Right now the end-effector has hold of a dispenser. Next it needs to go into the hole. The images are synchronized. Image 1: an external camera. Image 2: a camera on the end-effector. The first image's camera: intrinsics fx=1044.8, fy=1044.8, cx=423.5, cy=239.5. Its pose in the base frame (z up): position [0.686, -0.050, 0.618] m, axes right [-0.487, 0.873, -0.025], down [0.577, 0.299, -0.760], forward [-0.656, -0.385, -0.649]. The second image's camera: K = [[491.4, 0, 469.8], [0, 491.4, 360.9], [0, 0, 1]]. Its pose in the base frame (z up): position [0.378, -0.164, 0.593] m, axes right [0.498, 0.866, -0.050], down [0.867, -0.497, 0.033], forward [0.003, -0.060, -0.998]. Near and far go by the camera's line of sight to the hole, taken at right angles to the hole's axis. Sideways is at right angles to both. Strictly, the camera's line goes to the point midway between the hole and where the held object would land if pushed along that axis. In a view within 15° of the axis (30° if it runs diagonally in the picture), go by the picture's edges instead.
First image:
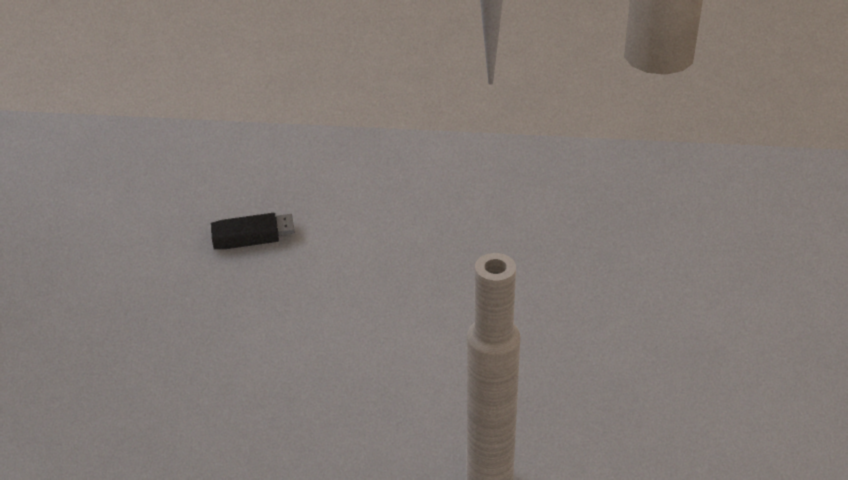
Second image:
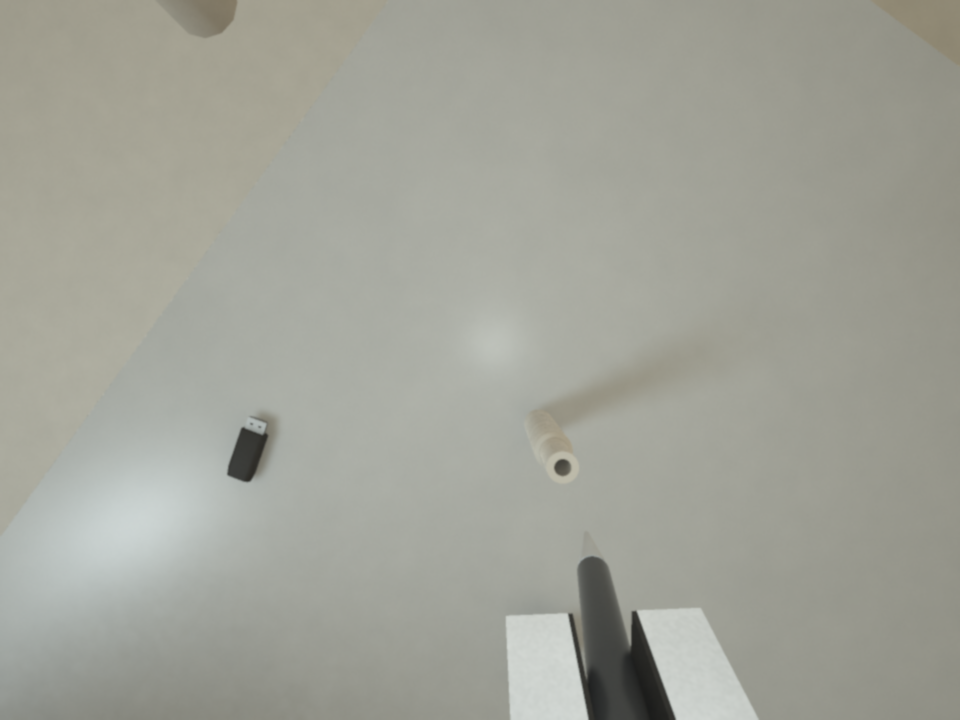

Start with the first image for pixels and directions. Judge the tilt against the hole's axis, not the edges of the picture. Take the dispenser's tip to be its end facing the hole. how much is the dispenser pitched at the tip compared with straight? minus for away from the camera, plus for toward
+9°

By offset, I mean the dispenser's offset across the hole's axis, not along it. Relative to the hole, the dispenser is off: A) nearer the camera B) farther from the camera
B
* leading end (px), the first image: [490, 83]
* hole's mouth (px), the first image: [495, 266]
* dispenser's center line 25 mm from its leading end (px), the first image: [491, 4]
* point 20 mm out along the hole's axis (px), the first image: [496, 222]
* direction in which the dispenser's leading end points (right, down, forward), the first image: [0.03, 0.85, 0.53]
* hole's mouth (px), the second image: [562, 467]
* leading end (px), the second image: [586, 533]
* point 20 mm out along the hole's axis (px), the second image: [569, 479]
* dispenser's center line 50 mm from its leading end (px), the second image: [600, 609]
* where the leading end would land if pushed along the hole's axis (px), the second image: [555, 470]
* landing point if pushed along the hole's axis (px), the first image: [487, 263]

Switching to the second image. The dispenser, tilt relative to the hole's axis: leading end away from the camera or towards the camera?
away

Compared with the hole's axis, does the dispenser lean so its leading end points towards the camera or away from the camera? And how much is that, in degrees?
away, 7°
